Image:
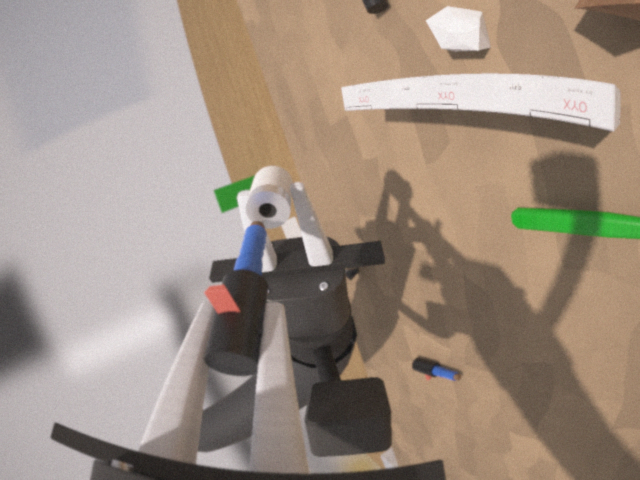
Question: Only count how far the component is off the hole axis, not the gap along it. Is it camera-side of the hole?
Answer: No.

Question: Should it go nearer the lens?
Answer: Yes

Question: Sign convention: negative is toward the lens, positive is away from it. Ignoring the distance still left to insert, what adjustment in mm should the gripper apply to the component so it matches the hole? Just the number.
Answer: -6.7

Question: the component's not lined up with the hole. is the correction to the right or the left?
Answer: to the right

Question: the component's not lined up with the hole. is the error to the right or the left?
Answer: to the left
